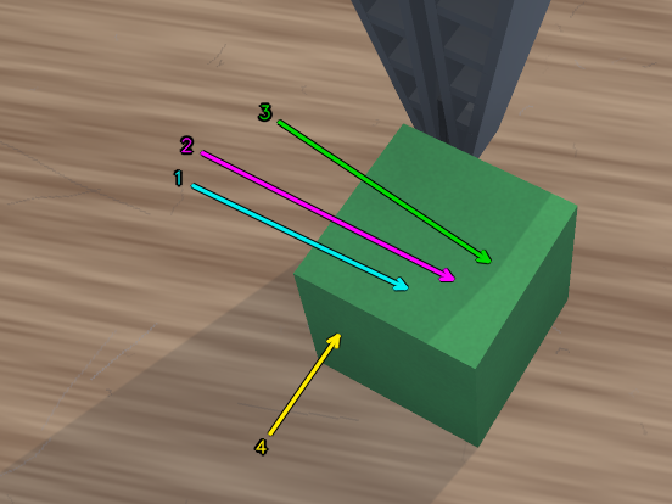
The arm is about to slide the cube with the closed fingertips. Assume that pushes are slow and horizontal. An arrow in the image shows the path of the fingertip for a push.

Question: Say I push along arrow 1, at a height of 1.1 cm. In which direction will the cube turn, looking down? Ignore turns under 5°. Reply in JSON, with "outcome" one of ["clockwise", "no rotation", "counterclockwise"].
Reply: {"outcome": "no rotation"}
